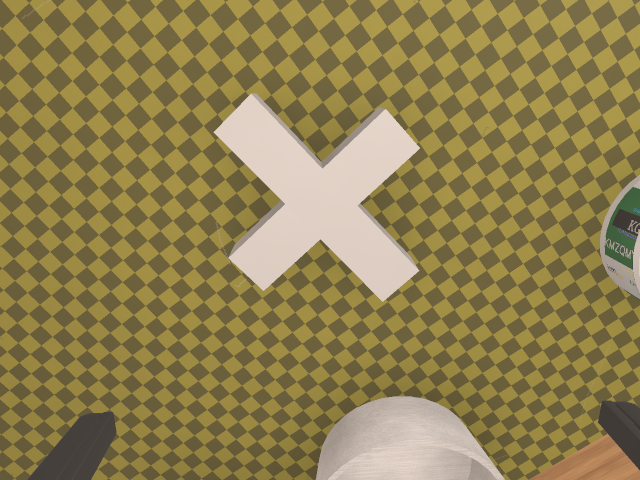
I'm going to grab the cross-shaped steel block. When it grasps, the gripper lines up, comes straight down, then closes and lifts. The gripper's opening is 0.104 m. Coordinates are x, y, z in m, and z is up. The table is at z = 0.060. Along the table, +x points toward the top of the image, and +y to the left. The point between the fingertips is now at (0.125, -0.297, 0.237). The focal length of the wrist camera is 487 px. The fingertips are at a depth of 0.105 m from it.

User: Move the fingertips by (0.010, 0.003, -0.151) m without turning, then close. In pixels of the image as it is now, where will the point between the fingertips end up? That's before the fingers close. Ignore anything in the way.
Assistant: (323, 208)

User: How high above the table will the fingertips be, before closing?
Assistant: 0.026 m

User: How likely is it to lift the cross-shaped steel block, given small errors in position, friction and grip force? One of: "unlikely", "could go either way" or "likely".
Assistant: unlikely
